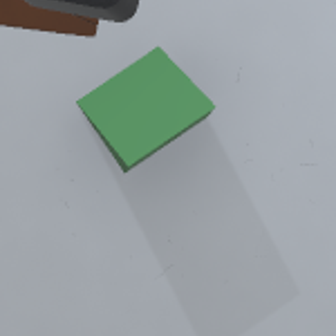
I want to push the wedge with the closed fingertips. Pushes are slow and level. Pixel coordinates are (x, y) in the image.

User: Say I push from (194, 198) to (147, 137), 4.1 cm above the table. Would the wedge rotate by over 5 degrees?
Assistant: Yes
